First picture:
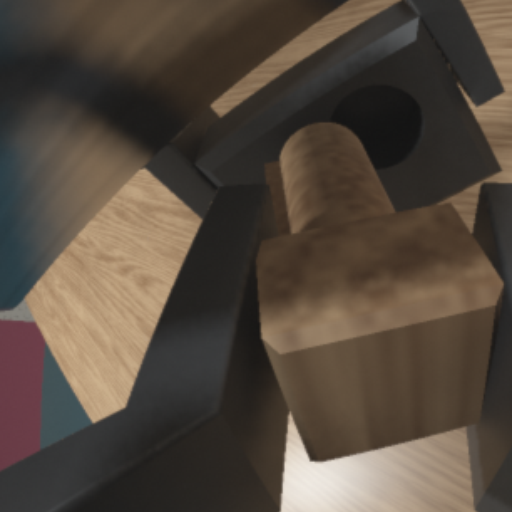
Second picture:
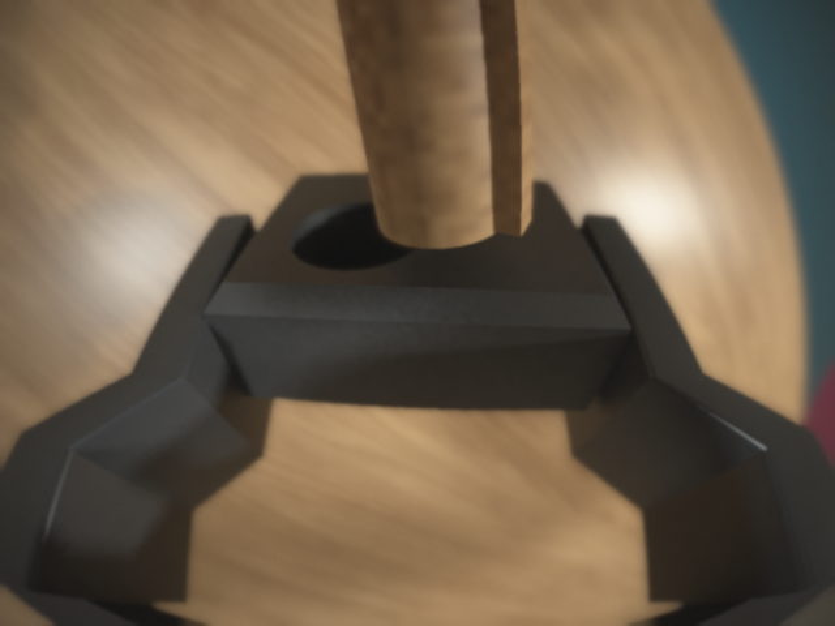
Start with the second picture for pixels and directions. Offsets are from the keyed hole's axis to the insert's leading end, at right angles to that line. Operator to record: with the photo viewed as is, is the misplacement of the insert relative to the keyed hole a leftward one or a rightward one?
Rightward
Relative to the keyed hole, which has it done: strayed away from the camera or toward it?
toward
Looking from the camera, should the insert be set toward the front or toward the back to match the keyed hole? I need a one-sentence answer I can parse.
It should be set toward the back.
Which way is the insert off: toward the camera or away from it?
Toward the camera, 2.4 mm.
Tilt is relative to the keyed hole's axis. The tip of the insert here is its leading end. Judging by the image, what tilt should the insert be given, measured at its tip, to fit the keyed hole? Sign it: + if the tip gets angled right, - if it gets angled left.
-8°
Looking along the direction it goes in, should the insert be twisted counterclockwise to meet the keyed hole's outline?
Yes.
